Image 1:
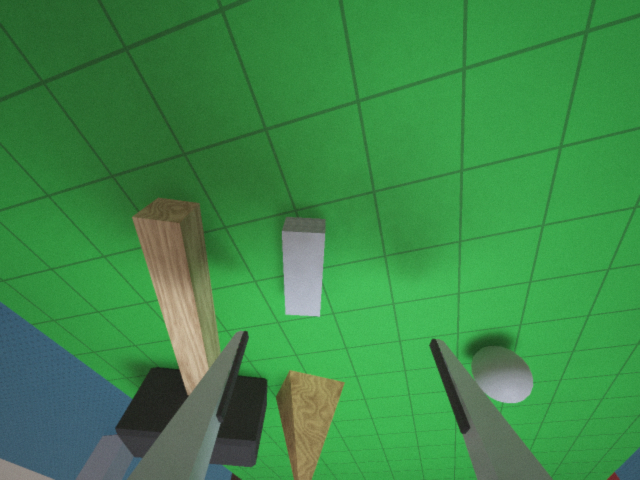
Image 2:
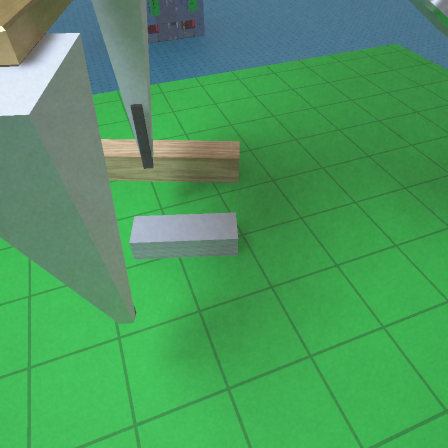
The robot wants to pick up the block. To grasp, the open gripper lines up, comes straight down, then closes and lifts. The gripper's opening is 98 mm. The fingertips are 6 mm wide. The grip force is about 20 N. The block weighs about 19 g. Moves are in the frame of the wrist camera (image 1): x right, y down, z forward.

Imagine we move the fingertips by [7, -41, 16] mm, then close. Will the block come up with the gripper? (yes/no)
yes
